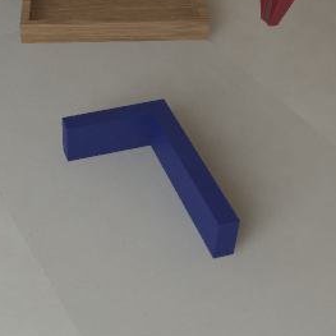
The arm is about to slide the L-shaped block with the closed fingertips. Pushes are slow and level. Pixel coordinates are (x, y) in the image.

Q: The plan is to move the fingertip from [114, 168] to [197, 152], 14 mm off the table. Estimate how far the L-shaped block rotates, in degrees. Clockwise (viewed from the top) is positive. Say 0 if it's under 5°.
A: 0
